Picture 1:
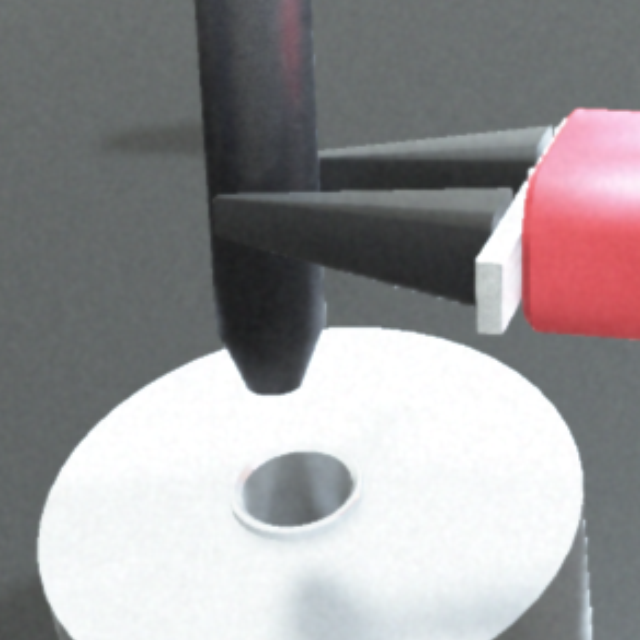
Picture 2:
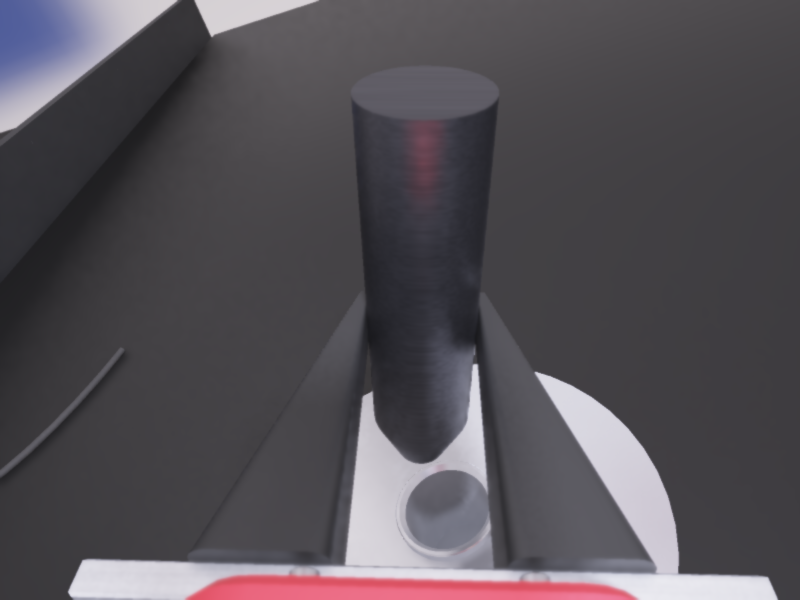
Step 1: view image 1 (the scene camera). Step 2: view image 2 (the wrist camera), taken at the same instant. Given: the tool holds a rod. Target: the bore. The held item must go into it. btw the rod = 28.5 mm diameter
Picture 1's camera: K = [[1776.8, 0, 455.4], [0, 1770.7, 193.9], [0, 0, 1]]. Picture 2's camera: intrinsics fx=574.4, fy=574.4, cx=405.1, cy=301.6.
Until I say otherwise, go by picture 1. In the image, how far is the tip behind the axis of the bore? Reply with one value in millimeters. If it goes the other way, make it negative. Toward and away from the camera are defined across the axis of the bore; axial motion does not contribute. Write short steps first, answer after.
Picture 1: tip at (274, 384), bore at (296, 483)
Picture 2: tip at (420, 443), bore at (445, 504)
Let g be the gap along the axis, d the offset away from picture 1's camera, and s the offset to the right in picture 1
s ≈ -1.0 mm
In picture 1 it looks 26.5 mm out along the axis: 0.75 g + 0.66 d = 26.5
In picture 2 it looks 0.4 mm across the axis (right is positive): 1.0 d + 0.07 s = 0.4
Solving: g = 34.9 mm, d = 0.5 mm
Final answer: 0.5
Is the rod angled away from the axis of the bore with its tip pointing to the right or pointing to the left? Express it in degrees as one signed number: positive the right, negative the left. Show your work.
Tip at (274, 384)
50 mm back along its center line: (264, 205)
If it were straight, that would be at (245, 229)
The difference has a component of 22.8 px to the right
At about 4.01 px/mm, that's 22.8 / 4.01 = 5.7 mm
Its upper end leans asin(5.7 / 50) = 7° that way, so its tip points to the left
Final answer: -7
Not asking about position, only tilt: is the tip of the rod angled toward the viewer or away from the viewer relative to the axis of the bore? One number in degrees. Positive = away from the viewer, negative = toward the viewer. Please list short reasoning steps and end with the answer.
Tip at (274, 384)
50 mm back along its center line: (264, 205)
If it were straight, that would be at (245, 229)
The difference has a component of 25.4 px away from the viewer
At about 2.17 px/mm, that's 25.4 / 2.17 = 11.7 mm
Its upper end leans asin(11.7 / 50) = 14° that way, so its tip points toward the viewer
Final answer: -14
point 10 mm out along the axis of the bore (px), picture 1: (291, 456)
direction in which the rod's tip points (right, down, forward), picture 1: [0.02, 0.95, 0.32]
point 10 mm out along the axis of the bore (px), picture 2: (438, 489)
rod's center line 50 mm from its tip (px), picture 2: (422, 329)
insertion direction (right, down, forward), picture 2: [0.27, 0.74, 0.61]
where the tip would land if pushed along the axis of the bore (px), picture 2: (445, 501)
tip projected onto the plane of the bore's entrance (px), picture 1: (292, 482)
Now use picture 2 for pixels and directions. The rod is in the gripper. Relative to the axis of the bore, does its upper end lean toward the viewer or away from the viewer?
toward
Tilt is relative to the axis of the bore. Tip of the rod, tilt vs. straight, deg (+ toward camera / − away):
-6°
